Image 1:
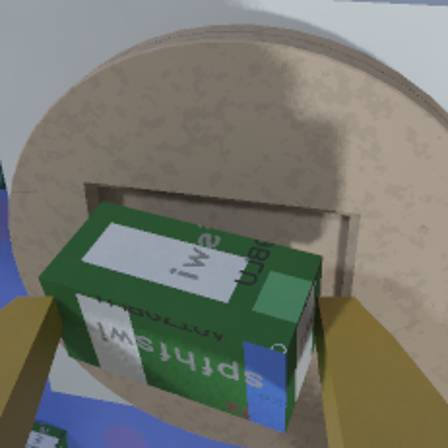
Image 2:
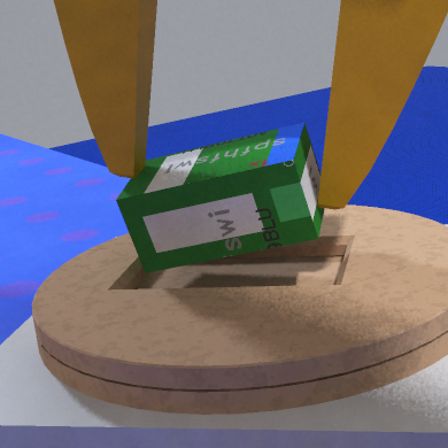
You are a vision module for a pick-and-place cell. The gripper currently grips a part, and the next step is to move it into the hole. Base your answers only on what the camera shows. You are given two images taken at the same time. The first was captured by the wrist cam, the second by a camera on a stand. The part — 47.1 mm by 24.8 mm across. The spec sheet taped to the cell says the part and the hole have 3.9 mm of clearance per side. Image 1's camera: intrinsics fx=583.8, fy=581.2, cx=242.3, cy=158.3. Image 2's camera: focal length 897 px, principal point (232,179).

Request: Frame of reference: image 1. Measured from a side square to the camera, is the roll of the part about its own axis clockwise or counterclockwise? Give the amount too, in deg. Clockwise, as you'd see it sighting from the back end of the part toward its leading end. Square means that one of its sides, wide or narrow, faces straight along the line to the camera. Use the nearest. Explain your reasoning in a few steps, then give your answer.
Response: Across its leading end, its midline runs from (113,242) to (320,299)
Square to the camera, that would run from (113,213) to (309,325)
So it's rolled about 23° counterclockwise
=> counterclockwise, 23 degrees
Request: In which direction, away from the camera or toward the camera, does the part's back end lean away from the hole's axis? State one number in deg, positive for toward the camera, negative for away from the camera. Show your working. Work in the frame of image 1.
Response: If it were straight, the part would be seen about 42° from end-on
It's seen about 54° from end-on
Its back end leans 54 - 42 = 12° away from the camera, so its leading end points toward the camera
=> -12
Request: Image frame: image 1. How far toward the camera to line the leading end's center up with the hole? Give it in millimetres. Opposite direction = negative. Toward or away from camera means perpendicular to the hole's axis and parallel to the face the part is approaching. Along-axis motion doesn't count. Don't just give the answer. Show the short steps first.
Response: Image 1: leading end at (210,269), hole at (217,267)
Image 2: leading end at (238,233), hole at (236,261)
Let g be the gap along the axis, d the offset away from image 1's camera, and s the offset to the right in image 1
s ≈ -1.2 mm
In image 1 it looks 0.9 mm out along the axis: 0.66 g + 0.75 d + 0.01 s = 0.9
In image 2 it looks 7.3 mm out along the axis: 0.94 g - 0.28 d - 0.18 s = 7.3
Solving: g = 6.3 mm, d = -4.3 mm
=> -4.3
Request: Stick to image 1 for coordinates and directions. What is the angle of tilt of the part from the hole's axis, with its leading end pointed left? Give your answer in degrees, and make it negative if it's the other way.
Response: -6
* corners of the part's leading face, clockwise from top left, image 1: (102,201), (322,255), (318,337), (123,279)
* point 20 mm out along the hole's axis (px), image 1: (192,332)
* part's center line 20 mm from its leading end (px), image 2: (214,166)
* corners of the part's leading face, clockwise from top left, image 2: (168,229), (327,195), (318,238), (145,273)
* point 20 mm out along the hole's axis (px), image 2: (228,188)
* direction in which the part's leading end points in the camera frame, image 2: [0.31, 0.88, 0.35]
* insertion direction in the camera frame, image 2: [0.11, 0.96, 0.24]
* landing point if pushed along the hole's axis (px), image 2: (240,255)
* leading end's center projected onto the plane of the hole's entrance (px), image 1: (217,251)
